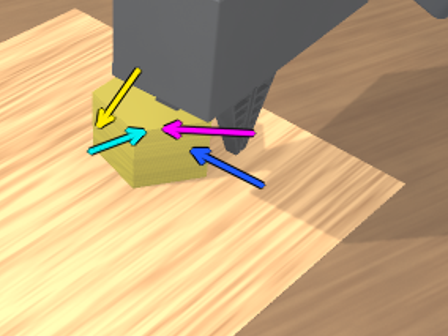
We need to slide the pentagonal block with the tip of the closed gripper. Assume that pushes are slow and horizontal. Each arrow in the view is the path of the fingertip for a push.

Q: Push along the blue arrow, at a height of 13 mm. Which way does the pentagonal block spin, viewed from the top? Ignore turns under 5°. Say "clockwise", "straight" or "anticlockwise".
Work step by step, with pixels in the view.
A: The push goes from (261, 185) to (193, 150).
In the view, it goes mostly left.
The center of mass is at (156, 123). Projected to the push's height, it's at (156, 131).
The push's line passes through the center of mass.
Pushing left, through the center of mass, slides it with almost no turn.
Answer: straight
